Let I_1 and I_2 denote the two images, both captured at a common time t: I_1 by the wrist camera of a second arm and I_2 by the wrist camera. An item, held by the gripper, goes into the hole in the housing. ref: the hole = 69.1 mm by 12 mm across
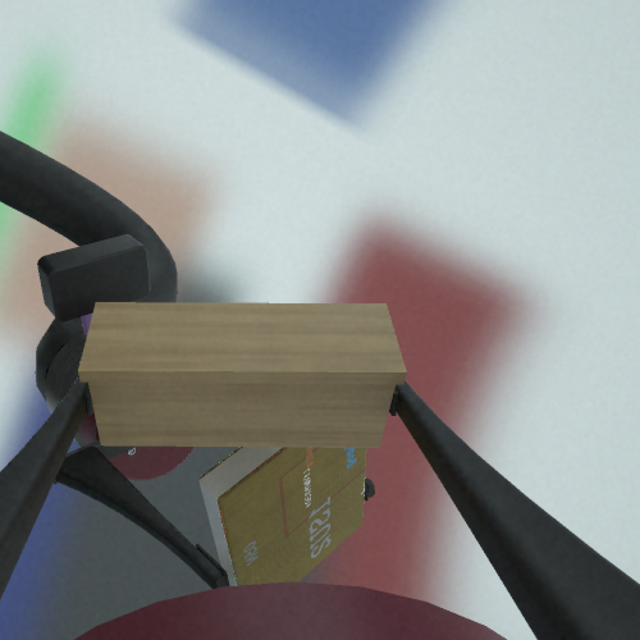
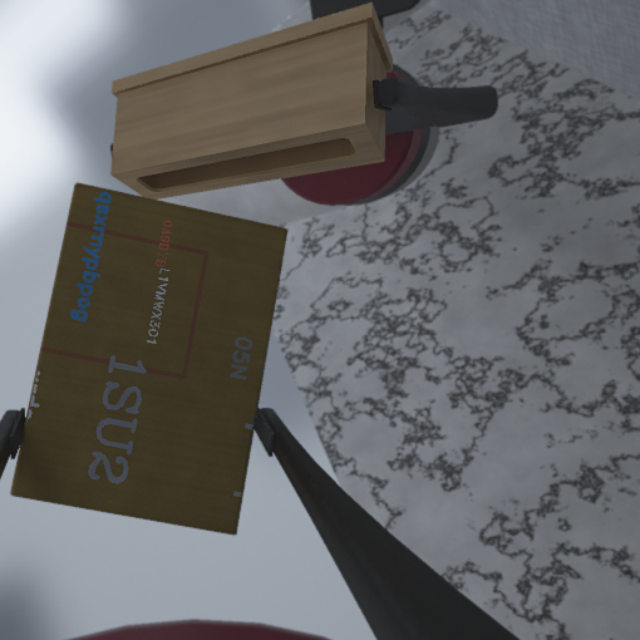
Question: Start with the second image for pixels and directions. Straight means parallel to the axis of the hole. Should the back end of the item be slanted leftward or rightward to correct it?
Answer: It should be slanted rightward.
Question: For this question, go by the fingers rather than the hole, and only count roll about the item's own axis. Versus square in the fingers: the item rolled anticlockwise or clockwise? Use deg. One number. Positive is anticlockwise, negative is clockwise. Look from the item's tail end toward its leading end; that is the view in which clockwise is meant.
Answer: -4
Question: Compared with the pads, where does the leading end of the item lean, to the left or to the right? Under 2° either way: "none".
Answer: right
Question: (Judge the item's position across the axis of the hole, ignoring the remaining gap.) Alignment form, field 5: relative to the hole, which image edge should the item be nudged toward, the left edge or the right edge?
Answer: Right edge
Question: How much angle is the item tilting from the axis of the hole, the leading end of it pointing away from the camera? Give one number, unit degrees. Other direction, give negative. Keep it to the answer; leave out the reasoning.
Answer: -2
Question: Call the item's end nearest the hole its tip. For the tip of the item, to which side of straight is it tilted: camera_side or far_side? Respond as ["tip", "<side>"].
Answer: ["tip", "camera_side"]
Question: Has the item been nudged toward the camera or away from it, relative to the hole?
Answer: Away from it
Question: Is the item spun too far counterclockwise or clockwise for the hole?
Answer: Clockwise
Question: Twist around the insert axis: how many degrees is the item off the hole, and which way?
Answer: 39°, clockwise
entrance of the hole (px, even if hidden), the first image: (239, 414)
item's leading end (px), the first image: (288, 427)
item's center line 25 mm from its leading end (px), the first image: (292, 470)
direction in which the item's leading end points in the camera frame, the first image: [-0.13, -0.75, -0.65]
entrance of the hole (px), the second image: (238, 168)
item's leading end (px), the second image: (180, 210)
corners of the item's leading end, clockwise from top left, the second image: (75, 181), (288, 228), (277, 236), (75, 192)
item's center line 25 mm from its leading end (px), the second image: (166, 286)
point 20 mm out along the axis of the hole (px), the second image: (235, 229)
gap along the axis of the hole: 14 mm
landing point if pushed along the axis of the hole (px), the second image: (183, 169)
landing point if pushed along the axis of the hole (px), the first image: (291, 399)
